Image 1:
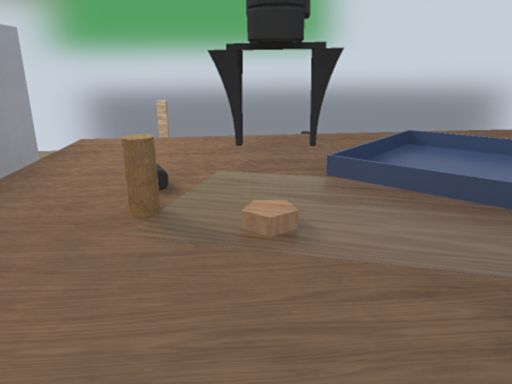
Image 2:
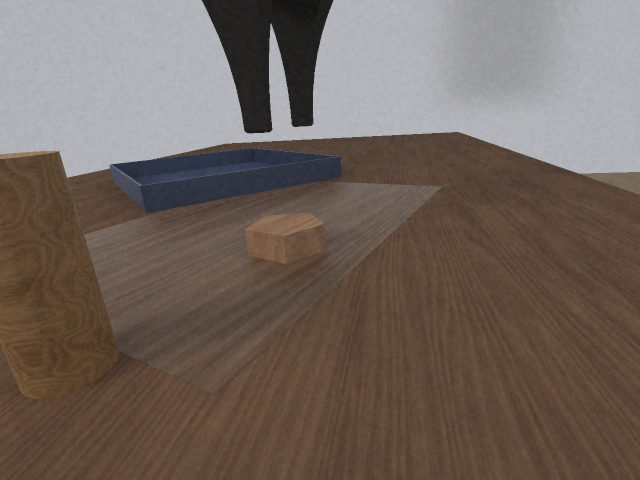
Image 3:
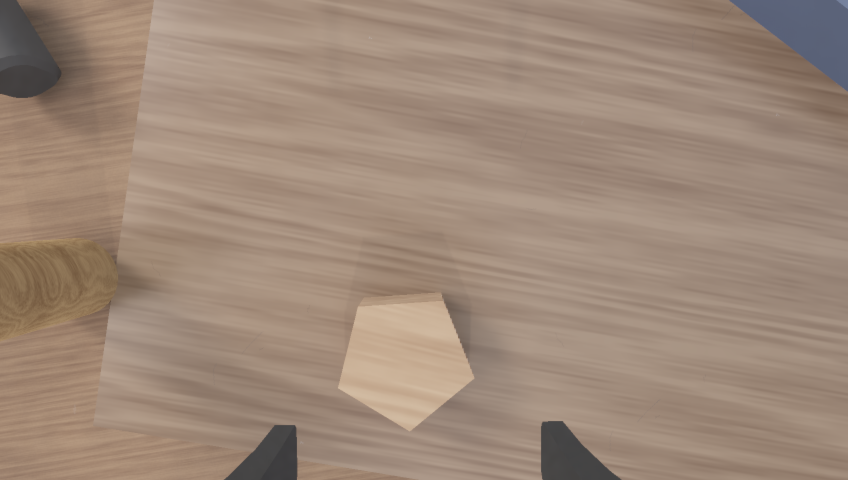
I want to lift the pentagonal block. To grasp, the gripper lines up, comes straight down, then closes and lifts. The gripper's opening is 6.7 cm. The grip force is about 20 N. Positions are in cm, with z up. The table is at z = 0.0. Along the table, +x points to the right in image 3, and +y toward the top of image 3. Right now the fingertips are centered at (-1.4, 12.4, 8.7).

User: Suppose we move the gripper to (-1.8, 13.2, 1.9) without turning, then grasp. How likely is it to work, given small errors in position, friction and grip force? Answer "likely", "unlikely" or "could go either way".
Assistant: could go either way

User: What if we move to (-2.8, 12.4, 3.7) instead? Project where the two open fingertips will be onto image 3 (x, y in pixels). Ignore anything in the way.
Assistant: (296, 383) and (470, 381)

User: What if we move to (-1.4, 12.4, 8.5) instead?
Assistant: (298, 447) and (539, 444)

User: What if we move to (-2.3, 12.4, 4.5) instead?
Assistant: (305, 391) and (487, 388)

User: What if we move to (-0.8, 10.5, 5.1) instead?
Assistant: (342, 450) and (530, 447)
